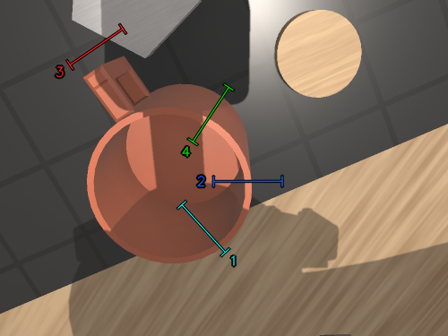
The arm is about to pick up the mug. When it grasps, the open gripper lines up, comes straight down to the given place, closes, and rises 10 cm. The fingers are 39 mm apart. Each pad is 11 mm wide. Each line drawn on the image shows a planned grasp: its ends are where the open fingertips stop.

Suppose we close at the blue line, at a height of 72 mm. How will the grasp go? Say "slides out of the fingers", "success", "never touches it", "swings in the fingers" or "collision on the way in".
success
